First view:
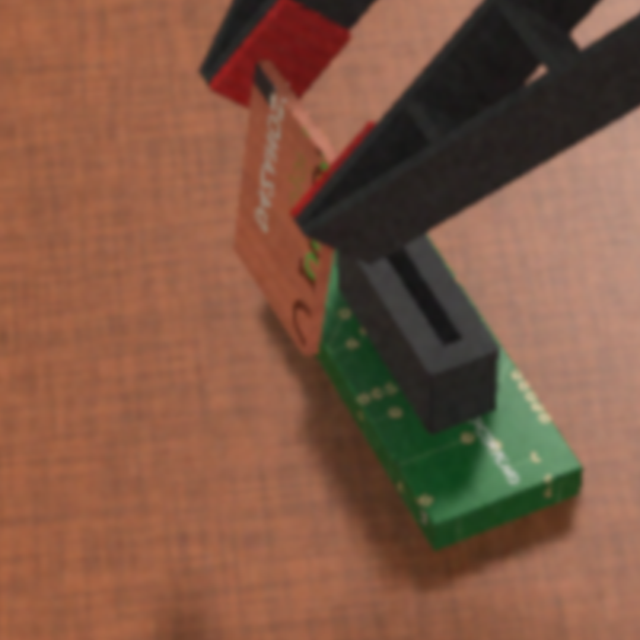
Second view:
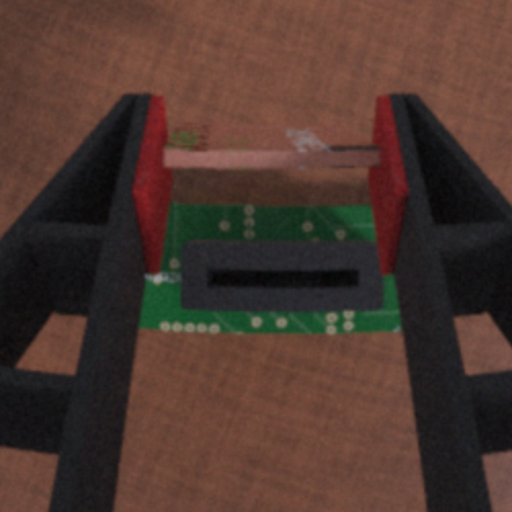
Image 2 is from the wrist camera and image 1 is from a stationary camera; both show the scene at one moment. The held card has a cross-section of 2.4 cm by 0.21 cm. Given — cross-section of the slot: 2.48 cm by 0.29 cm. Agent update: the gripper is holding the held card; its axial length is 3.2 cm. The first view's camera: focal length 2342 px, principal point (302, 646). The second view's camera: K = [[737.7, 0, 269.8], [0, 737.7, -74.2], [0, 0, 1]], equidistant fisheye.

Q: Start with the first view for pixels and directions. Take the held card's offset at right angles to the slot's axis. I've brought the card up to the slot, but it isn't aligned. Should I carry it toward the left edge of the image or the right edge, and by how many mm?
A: The right edge, 20.4 mm

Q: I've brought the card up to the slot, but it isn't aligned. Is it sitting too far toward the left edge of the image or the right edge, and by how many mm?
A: The left edge, 20.4 mm

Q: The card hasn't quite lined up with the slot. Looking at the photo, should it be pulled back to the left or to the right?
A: It should be pulled back to the right.

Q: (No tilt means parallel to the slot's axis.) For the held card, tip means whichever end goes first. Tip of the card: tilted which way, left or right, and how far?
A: 9° to the left

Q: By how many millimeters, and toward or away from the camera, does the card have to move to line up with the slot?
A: 13.1 mm away from the camera.

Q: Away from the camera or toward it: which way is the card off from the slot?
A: toward

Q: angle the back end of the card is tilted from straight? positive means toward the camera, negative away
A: -8°

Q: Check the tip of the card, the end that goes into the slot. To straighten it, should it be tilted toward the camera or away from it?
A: Away from it

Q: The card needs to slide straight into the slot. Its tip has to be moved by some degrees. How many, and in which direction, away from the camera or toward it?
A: 8 degrees, away from the camera.
